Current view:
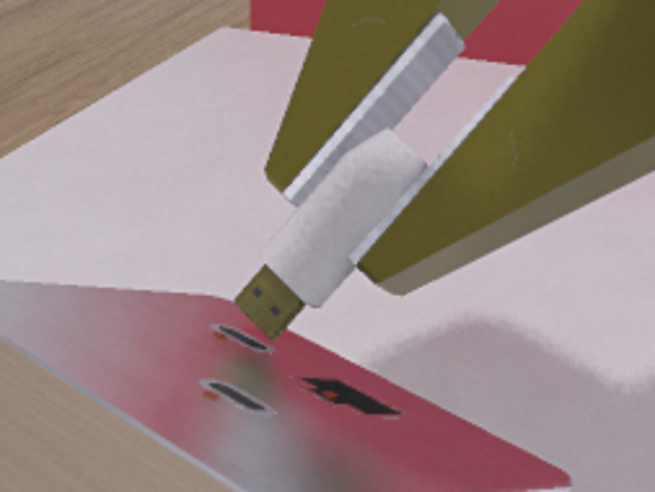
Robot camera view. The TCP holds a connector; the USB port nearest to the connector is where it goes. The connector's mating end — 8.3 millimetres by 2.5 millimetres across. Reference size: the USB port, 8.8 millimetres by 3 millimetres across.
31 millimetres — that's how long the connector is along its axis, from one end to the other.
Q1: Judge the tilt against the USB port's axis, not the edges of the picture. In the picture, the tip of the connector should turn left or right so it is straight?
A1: right
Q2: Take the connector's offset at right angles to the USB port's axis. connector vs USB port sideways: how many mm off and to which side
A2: 0.8 mm, right
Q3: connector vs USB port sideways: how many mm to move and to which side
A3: 0.8 mm, left
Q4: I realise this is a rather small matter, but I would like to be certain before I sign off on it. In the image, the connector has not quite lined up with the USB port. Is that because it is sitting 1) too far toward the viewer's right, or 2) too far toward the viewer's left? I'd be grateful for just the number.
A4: 1
